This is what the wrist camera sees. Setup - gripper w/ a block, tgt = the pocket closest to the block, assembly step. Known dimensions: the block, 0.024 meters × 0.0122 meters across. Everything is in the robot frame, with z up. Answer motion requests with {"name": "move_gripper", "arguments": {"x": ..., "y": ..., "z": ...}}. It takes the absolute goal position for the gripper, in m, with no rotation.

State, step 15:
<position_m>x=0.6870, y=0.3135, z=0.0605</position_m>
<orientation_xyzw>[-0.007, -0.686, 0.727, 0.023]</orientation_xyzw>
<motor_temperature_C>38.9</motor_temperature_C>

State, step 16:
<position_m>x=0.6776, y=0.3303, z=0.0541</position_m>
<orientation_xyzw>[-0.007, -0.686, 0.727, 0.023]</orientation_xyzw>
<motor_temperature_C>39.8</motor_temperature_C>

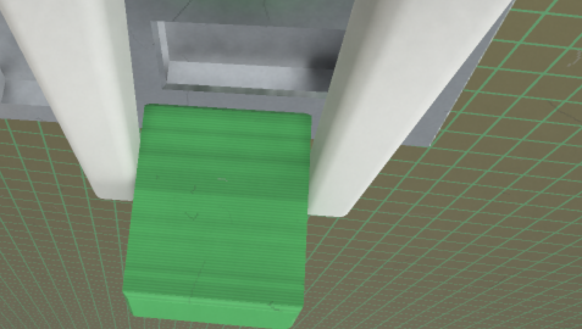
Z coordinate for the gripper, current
0.0541 m
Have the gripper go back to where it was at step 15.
{"name": "move_gripper", "arguments": {"x": 0.6870, "y": 0.3135, "z": 0.0605}}
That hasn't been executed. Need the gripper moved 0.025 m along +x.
{"name": "move_gripper", "arguments": {"x": 0.7026, "y": 0.3303, "z": 0.0541}}
